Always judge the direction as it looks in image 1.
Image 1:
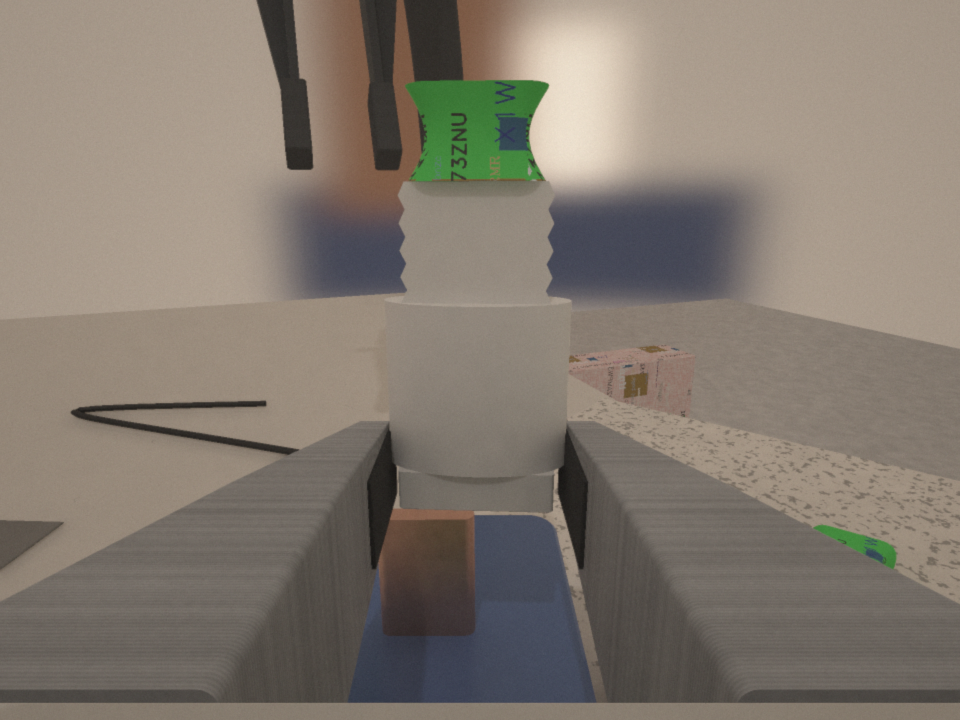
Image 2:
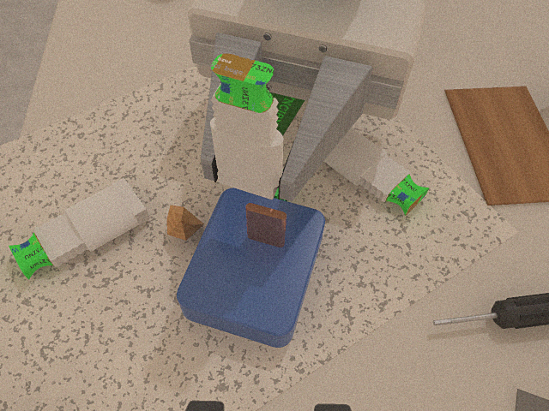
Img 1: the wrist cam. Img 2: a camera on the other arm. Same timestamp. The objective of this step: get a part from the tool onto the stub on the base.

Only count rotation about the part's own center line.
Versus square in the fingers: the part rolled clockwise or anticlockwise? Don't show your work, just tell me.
clockwise

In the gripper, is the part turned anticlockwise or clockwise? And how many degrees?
3° clockwise
